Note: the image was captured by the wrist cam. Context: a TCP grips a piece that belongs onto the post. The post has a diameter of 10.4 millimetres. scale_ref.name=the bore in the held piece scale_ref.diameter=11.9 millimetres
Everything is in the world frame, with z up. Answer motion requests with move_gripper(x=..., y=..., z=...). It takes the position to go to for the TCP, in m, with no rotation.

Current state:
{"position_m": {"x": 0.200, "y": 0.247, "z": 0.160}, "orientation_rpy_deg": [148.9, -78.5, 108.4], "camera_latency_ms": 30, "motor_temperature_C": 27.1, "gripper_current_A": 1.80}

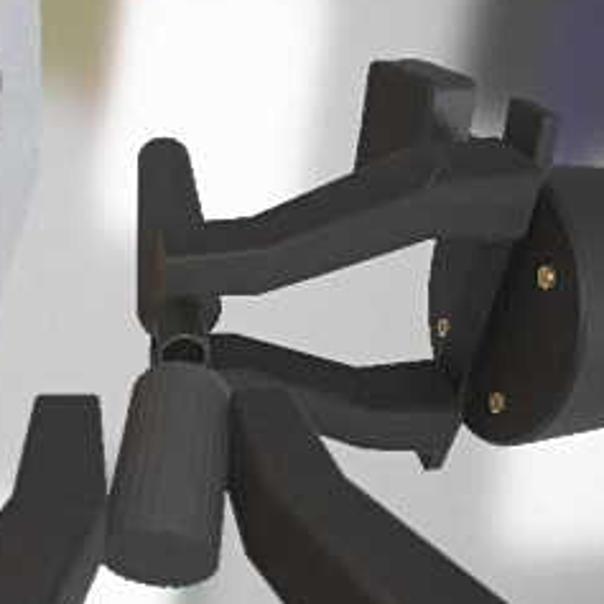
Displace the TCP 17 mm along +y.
move_gripper(x=0.200, y=0.264, z=0.160)

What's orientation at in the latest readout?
[148.9, -78.5, 108.4]
